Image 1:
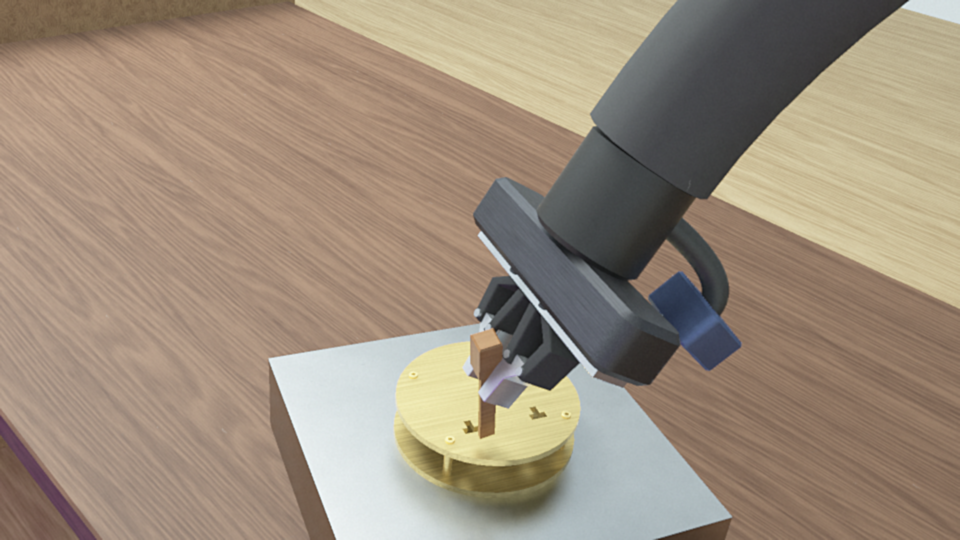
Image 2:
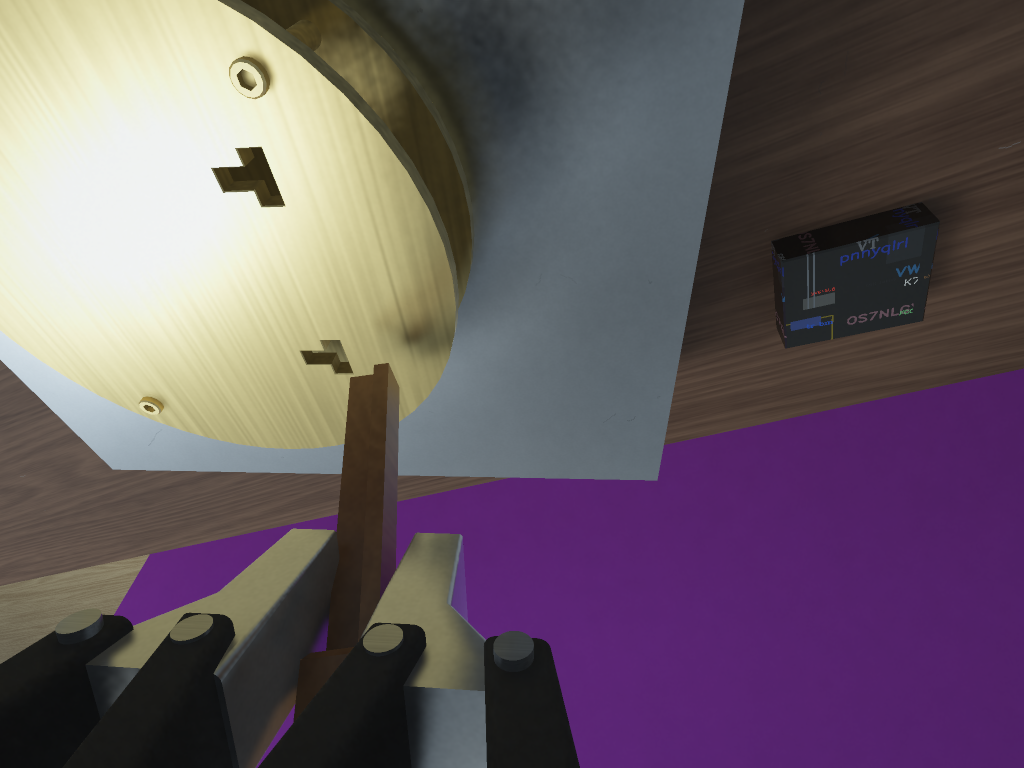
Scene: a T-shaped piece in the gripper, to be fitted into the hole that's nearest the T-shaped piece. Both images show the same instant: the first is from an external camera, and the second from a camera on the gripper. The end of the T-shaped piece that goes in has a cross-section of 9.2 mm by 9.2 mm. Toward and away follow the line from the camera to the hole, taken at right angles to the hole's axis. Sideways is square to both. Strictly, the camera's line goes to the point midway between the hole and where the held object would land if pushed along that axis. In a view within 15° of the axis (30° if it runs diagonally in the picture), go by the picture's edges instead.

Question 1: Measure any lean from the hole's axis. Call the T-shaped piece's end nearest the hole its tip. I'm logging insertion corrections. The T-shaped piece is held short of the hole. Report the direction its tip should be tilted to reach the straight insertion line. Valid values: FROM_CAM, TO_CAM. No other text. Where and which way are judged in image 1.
TO_CAM

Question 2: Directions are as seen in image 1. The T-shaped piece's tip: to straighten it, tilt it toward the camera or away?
Toward, by 13°.

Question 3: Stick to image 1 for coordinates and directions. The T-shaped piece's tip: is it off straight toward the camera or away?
Away, by 13°.

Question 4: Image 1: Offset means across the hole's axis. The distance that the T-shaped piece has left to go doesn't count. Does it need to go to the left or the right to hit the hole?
left

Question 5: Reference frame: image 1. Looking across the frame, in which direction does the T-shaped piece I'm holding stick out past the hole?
To the right.

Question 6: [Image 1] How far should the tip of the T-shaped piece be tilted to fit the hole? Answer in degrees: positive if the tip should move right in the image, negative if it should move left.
-4°

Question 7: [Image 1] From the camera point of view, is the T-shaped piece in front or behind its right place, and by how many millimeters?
In front, 12.1 mm

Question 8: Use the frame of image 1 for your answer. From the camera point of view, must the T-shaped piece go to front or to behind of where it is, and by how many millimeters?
To behind, 12.1 mm
